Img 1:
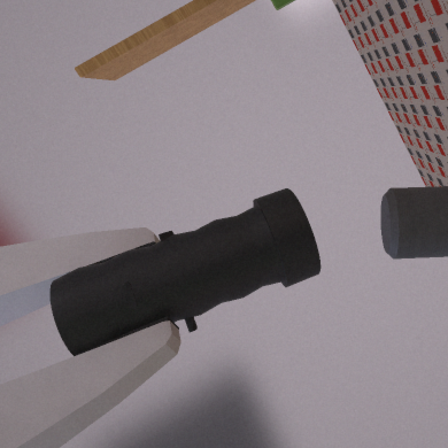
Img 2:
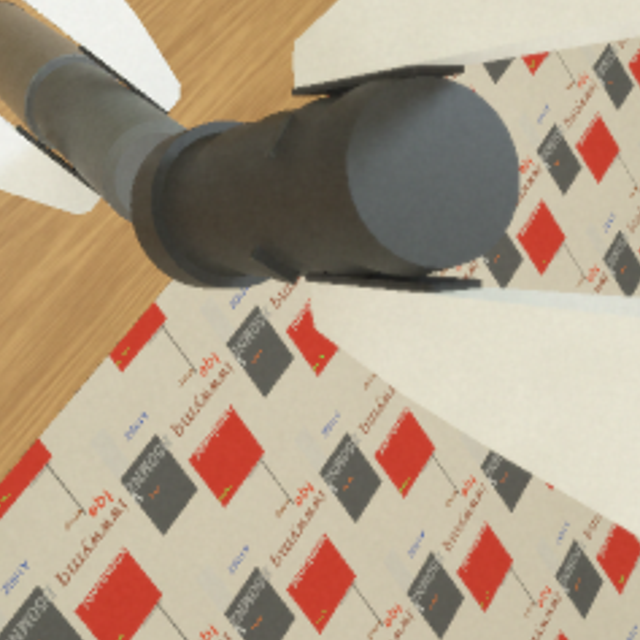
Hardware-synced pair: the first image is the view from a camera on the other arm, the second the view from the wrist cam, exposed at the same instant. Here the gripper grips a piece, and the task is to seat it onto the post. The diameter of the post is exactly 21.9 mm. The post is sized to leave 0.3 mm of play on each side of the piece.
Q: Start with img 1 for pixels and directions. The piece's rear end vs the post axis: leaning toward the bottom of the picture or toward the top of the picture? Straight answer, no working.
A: Down

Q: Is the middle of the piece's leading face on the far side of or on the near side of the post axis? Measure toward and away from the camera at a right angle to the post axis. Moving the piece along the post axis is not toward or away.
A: Near side

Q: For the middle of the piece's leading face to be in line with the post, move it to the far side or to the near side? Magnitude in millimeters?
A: Far side, 1.6 mm

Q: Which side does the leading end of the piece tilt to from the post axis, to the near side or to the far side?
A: Far side

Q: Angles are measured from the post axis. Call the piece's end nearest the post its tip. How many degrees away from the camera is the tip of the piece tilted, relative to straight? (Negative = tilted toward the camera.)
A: 12.7°
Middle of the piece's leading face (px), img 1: (302, 231)
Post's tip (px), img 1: (385, 223)
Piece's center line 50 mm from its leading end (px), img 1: (134, 294)
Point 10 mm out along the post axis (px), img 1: (353, 224)
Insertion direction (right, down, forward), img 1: [1.00, -0.03, 0.05]
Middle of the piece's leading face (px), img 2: (205, 207)
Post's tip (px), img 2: (157, 176)
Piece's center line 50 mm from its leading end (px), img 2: (357, 183)
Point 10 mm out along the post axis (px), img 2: (175, 191)
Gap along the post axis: 25.7 mm
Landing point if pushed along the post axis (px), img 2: (156, 166)
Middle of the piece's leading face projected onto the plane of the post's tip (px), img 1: (386, 227)

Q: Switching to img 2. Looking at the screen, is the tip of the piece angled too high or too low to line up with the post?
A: Too low

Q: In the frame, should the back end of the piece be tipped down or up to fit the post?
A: down

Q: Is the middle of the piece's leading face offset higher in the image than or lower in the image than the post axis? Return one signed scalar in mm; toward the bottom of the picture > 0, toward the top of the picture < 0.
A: -2.0

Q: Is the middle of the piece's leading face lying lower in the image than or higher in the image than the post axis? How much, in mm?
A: Higher, 2.0 mm
